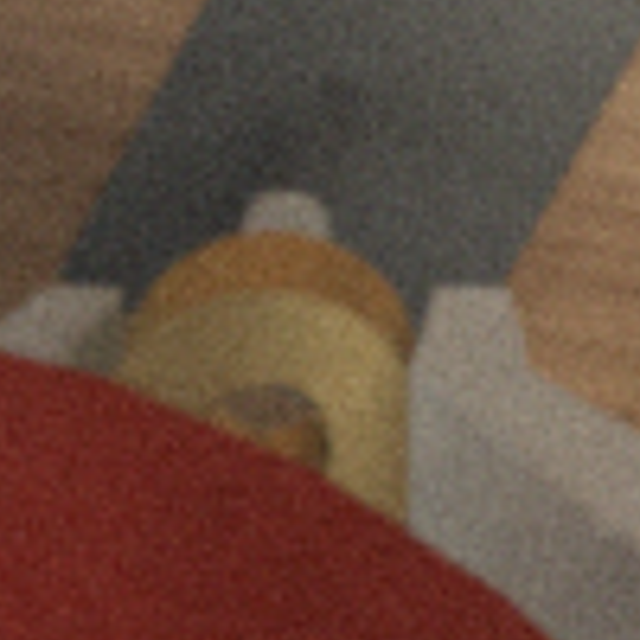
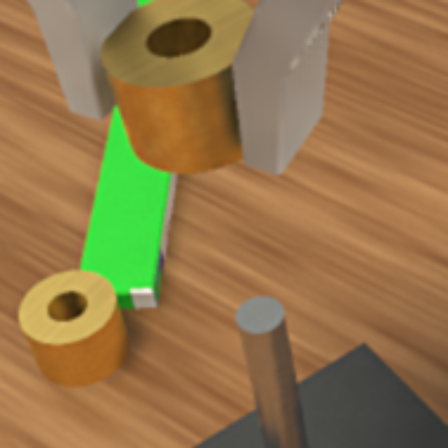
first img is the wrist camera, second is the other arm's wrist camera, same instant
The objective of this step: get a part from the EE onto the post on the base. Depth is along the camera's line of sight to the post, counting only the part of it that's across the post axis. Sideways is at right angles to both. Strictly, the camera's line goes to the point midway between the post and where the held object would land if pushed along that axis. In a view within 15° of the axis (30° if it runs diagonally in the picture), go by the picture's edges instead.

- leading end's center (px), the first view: [271, 371]
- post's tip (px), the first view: [286, 232]
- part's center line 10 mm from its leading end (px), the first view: [265, 425]
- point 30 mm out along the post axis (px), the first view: [242, 342]
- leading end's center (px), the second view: [203, 124]
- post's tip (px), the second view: [259, 314]
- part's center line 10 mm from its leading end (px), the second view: [186, 62]
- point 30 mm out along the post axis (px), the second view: [228, 164]
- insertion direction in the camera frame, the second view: [0.10, 0.69, 0.72]
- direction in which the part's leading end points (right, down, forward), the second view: [0.16, 0.71, 0.69]
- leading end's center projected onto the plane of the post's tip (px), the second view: [244, 309]
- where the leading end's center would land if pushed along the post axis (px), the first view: [317, 232]
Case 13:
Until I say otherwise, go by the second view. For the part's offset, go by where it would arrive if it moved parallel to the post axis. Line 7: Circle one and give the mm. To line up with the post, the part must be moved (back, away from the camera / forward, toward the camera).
Forward, toward the camera, 1.7 mm
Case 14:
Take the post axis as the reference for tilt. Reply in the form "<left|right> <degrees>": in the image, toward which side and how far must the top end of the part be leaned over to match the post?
right 3.0
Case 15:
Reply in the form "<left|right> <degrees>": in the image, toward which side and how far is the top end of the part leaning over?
left 3.0
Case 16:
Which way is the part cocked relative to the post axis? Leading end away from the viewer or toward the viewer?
toward
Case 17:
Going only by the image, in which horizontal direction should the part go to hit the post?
Rightward
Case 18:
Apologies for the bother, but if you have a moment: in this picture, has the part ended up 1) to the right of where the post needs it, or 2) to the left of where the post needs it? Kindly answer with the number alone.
2
